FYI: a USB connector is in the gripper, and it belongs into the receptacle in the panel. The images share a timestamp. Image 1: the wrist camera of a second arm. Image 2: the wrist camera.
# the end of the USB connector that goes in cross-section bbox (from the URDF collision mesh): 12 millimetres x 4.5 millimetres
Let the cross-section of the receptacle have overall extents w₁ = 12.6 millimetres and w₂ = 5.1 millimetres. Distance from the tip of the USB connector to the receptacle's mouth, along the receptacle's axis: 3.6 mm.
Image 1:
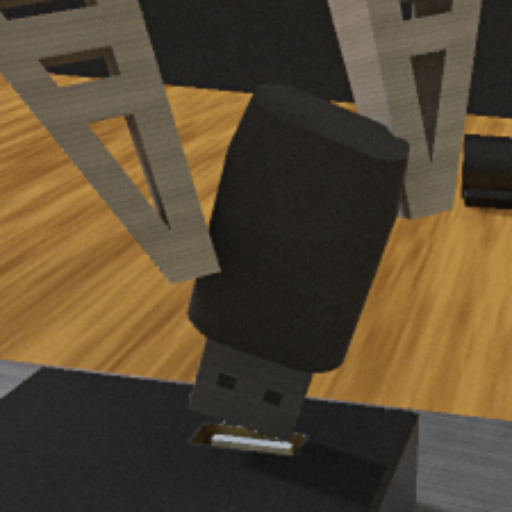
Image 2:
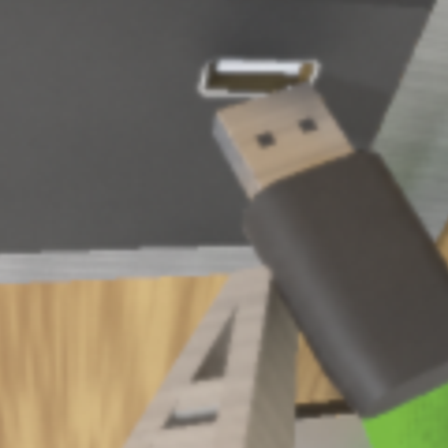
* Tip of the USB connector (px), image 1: (243, 416)
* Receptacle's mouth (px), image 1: (249, 439)
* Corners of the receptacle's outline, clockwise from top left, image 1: (205, 423), (306, 435), (294, 455), (189, 443)
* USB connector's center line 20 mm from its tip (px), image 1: (286, 273)
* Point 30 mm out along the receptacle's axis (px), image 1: (234, 189)
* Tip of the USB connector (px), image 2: (260, 105)
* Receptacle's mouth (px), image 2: (259, 77)
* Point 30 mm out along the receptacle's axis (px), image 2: (309, 292)
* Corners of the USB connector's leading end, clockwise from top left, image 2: (215, 110), (310, 78), (303, 101), (211, 132)
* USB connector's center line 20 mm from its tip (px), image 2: (344, 246)
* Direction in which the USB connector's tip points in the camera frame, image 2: [-0.49, -0.84, 0.22]
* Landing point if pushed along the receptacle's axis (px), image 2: (255, 83)
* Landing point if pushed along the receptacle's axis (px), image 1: (244, 443)
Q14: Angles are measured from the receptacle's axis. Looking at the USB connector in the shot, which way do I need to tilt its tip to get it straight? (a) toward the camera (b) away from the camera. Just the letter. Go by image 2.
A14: b
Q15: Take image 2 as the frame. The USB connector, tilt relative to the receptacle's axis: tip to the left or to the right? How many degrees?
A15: 15 degrees left
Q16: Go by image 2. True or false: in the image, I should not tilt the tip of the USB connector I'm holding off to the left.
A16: True
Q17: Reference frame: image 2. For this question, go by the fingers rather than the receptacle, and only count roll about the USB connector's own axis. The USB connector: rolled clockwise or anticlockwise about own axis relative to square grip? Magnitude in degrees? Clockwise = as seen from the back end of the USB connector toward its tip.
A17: 31 degrees clockwise
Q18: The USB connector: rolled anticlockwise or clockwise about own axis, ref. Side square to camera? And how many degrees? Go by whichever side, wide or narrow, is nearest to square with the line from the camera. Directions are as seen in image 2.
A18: 24 degrees clockwise
